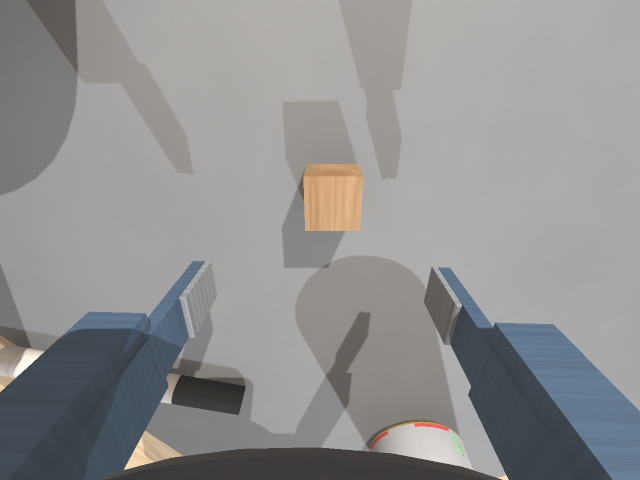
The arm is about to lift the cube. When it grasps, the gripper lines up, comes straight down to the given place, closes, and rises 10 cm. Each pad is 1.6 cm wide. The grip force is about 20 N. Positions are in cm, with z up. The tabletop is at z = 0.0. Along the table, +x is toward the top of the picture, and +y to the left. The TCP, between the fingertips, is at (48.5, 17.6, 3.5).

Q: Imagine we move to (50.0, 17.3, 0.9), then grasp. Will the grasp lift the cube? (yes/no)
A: yes

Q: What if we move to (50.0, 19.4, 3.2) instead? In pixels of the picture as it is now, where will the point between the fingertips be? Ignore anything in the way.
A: (269, 242)

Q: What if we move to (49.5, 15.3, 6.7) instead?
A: (405, 320)
